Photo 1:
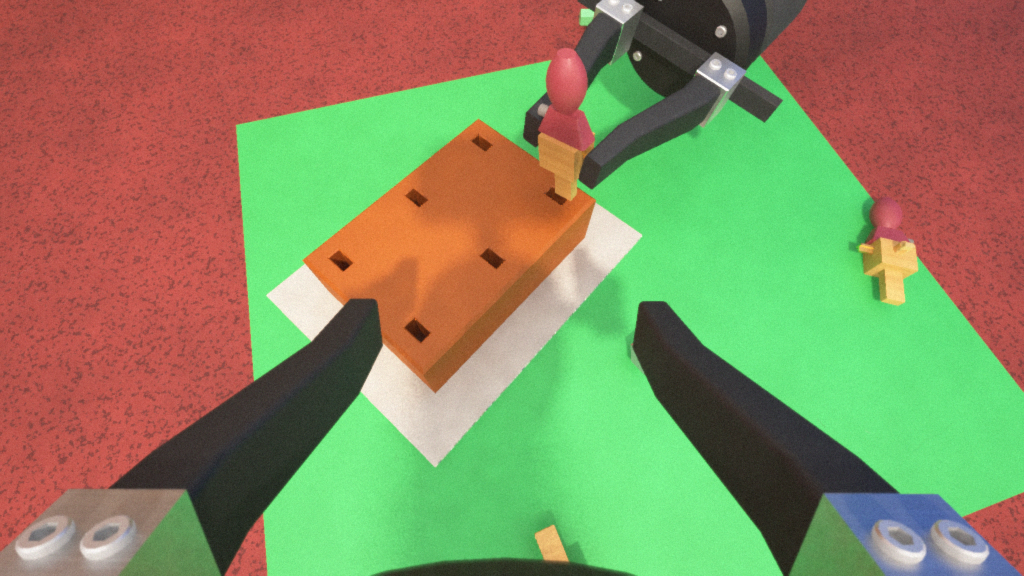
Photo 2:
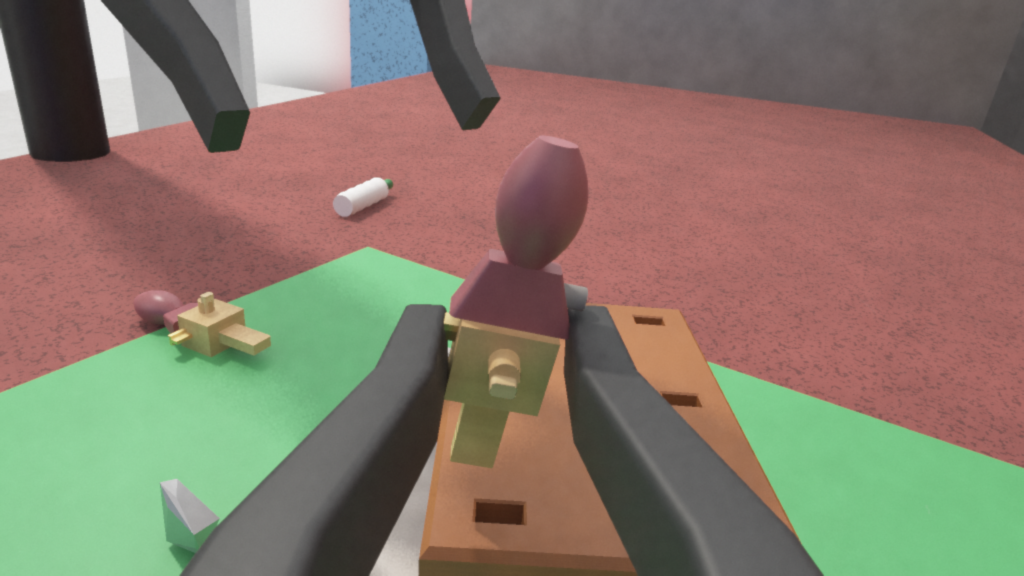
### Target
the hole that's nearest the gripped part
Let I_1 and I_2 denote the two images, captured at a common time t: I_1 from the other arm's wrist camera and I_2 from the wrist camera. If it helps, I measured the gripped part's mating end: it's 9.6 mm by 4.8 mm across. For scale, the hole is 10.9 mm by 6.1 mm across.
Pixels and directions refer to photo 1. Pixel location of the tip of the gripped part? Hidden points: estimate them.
(565, 194)

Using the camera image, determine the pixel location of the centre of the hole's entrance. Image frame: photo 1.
(556, 195)

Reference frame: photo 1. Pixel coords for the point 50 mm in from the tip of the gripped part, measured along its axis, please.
(566, 106)

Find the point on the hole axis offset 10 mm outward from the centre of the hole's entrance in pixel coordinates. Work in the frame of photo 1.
(558, 183)

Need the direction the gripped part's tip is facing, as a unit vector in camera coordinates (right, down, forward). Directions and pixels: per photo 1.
[0.10, 0.52, 0.85]

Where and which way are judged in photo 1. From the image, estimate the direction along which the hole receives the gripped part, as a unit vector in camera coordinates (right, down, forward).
[-0.01, 0.42, 0.91]

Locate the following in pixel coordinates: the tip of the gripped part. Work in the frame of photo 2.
(471, 457)

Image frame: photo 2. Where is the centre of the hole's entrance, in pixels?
(500, 511)

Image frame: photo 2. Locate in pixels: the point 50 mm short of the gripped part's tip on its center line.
(527, 255)

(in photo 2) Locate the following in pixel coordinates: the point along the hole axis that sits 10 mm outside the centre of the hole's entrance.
(503, 476)

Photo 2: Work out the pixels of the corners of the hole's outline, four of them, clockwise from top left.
(476, 500), (524, 503), (524, 523), (475, 520)

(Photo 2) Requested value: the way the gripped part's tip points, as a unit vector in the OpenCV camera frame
[-0.24, 0.88, 0.42]

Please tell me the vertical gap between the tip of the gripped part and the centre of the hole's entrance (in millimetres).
11.4 mm

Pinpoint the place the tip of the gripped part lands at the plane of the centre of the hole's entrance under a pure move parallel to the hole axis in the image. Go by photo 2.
(468, 497)

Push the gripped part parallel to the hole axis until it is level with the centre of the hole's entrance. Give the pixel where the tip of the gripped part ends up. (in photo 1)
(563, 207)

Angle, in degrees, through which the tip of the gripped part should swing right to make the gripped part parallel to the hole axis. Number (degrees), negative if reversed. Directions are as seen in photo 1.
-7

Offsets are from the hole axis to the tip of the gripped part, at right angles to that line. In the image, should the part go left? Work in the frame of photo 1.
Yes

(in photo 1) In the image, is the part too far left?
No

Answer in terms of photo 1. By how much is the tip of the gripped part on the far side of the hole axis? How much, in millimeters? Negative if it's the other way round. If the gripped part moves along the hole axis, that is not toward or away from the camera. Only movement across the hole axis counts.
-7.0

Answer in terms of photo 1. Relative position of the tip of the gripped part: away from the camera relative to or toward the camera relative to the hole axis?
Toward

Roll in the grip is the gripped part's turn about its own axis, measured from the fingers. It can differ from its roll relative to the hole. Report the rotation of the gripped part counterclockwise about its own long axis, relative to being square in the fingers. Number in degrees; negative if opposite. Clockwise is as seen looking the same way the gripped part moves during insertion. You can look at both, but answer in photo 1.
2

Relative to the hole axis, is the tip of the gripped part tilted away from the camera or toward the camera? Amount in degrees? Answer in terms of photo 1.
Toward, 5 deg

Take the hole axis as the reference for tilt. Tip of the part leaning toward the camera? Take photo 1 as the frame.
Yes
